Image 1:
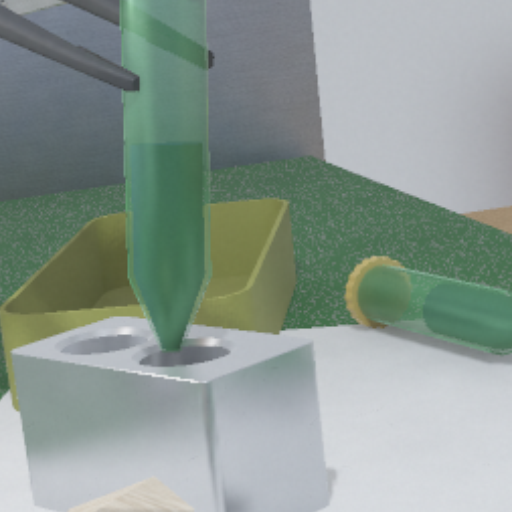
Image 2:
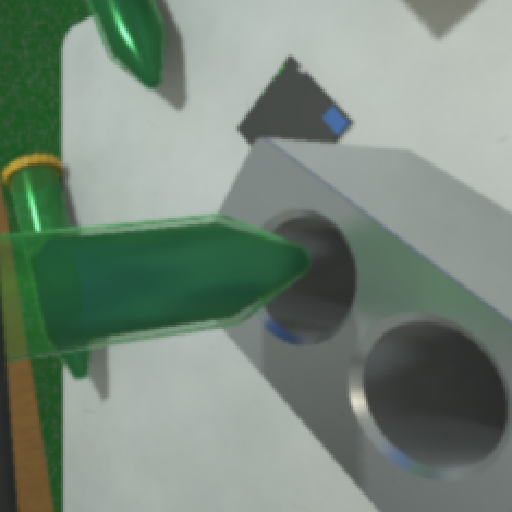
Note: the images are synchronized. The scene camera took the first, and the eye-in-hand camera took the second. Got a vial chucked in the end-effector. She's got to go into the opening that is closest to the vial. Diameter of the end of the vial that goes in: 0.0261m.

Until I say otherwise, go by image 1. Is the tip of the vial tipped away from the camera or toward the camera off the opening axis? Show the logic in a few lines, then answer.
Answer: If it were straight, the vial would be seen about 76° from end-on
It's seen about 81° from end-on
Its back end leans 81 - 76 = 5° away from the camera, so its tip points toward the camera
So: toward
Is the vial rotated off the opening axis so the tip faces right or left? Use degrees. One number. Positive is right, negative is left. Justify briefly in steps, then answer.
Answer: Tip at [171, 350]
50 mm back along its center line: [167, 191]
If it were straight, that would be at [151, 194]
The difference has a component of 15.9 px right
At about 3.24 px/mm, that's 15.9 / 3.24 = 4.9 mm
Its back end leans asin(4.9 / 50) = 6° that way, so its tip points left
So: -6
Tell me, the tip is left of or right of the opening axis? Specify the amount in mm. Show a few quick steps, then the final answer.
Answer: Tip at [171, 350], opening at [184, 352]
Gap along the axis ≈ 1.9 mm
Pushed straight in, it lands at [171, 356]
Its miss has a component of 12.6 px left
Scale that way ≈ 3.16 px/mm
Offset = 12.6 / 3.16 = 4.0 mm
So: 4.0 mm left
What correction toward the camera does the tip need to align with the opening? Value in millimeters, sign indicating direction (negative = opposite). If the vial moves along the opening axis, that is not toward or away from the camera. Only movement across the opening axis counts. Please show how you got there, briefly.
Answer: Image 1: tip at [171, 350], opening at [184, 352]
Image 2: tip at [301, 259], opening at [296, 276]
Let g be the gap along the axis, d the offset away from image 1's camera, and s the offset to the right in image 1
s ≈ -4.0 mm
In image 1 it looks 1.0 mm out along the axis: 0.97 g + 0.25 d = 1.0
In image 2 it looks -4.2 mm across the axis (down is positive): 0.99 d + 0.14 s = -4.2
Solving: g = 2.0 mm, d = -3.7 mm
So: -3.7
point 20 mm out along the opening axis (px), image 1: [176, 291]
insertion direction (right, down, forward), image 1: [0.12, 0.96, 0.26]
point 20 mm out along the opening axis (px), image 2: [233, 277]
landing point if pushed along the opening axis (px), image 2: [307, 259]
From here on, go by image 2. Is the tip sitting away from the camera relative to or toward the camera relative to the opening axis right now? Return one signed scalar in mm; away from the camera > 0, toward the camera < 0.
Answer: -3.4
